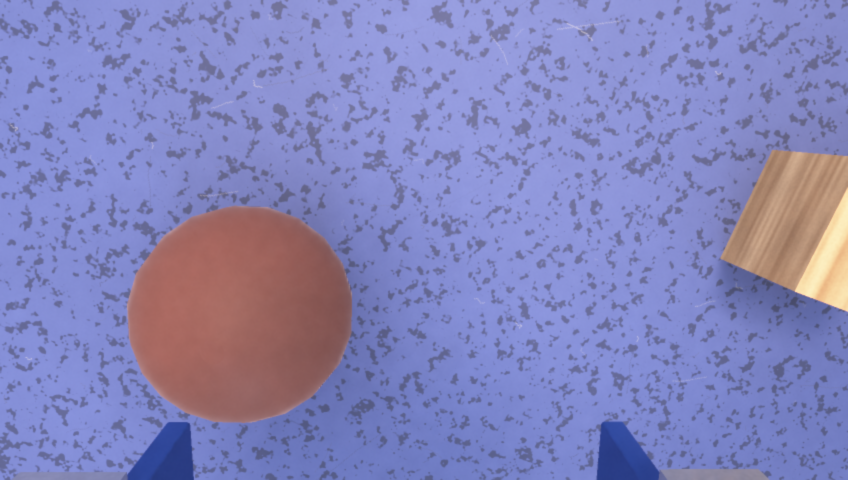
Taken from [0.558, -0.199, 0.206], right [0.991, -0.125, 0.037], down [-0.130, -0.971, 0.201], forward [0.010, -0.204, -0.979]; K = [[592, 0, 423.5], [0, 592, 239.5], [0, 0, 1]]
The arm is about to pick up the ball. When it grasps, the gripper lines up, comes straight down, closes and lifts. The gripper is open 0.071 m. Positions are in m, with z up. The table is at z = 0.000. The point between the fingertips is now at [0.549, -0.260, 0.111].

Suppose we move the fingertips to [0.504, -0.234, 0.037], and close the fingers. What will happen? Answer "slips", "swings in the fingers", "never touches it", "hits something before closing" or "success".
success

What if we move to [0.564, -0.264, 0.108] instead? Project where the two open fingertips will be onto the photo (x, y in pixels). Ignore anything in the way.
[285, 479] and [671, 477]

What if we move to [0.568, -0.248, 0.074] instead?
[319, 326] and [620, 327]

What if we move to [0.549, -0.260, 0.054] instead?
[267, 351] and [529, 351]
